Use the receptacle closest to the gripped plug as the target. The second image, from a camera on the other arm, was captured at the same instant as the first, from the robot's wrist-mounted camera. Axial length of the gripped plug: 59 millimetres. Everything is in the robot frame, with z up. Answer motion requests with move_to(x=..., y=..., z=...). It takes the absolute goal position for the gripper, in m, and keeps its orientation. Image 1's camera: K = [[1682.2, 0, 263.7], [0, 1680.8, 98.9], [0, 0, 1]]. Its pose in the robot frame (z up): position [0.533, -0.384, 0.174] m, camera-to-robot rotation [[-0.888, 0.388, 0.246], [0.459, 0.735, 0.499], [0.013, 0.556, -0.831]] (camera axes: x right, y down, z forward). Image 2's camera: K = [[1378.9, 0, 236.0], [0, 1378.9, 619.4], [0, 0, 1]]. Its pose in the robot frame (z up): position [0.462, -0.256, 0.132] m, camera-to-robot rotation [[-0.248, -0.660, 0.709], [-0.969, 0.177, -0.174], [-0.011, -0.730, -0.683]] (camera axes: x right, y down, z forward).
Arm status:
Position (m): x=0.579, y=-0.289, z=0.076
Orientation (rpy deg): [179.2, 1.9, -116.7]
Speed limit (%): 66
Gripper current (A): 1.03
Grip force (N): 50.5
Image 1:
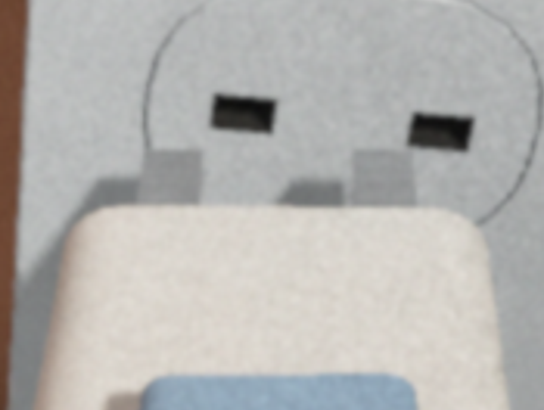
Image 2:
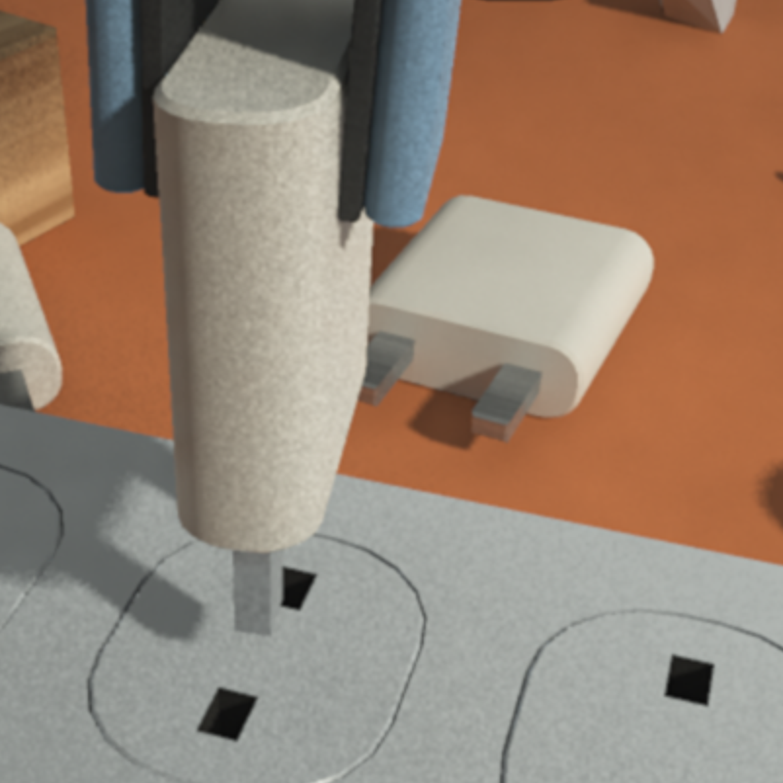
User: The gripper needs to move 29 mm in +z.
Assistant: move_to(x=0.579, y=-0.289, z=0.105)
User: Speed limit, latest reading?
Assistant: 66%
